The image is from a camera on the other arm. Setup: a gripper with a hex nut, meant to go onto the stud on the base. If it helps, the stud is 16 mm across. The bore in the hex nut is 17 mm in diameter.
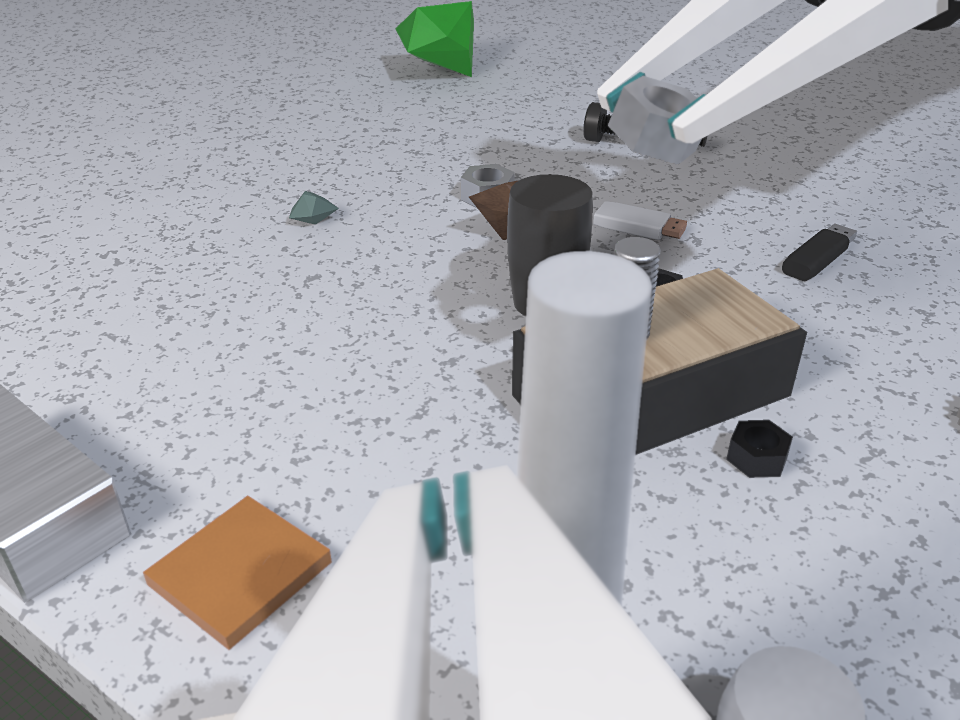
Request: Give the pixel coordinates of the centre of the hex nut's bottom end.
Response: x=651, y=139
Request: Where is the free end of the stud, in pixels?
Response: x=637, y=247
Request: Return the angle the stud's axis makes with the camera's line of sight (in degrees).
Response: 61.0
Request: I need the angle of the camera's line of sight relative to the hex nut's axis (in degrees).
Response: 66.2
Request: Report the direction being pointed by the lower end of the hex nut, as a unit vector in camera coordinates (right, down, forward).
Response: [-0.27, 0.71, 0.65]
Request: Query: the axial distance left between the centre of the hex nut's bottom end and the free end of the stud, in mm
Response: 38
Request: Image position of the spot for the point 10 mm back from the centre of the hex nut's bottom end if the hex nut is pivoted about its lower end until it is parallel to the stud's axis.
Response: x=655, y=108
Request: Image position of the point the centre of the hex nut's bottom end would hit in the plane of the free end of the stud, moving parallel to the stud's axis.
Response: x=639, y=246
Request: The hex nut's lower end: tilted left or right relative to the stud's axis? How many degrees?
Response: 16.5 degrees left
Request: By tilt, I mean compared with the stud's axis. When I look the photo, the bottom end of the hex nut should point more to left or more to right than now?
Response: right
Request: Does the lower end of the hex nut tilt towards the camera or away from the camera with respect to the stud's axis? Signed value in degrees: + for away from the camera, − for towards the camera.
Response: 2.5
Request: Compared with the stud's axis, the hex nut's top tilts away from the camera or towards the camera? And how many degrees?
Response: 2.5 degrees towards
